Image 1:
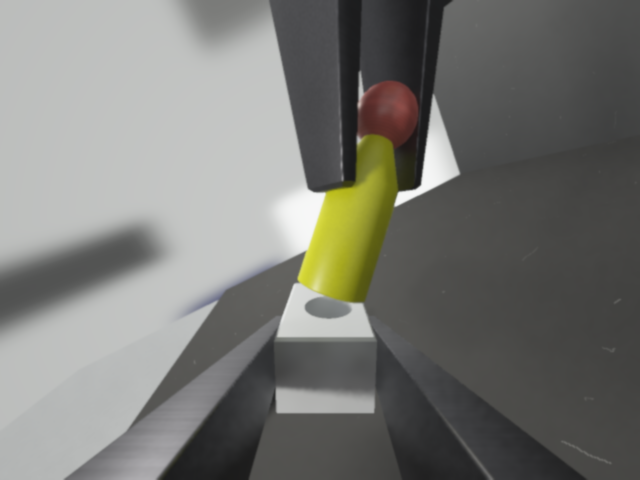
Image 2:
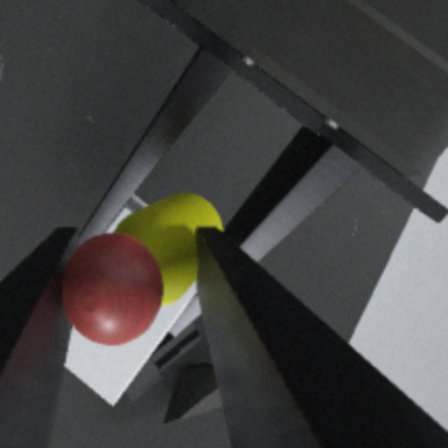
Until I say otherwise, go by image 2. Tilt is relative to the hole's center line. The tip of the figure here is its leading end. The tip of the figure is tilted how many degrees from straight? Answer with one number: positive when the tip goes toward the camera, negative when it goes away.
-5°

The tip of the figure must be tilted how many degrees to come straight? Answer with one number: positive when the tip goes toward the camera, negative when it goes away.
+5°

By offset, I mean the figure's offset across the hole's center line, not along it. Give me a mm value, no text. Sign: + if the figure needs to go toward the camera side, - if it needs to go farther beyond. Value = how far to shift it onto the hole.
-25.8

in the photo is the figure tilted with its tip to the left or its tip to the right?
right

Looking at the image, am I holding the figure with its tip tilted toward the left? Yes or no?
No

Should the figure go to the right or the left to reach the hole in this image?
The left

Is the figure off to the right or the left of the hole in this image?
The right

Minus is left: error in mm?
24.2 mm
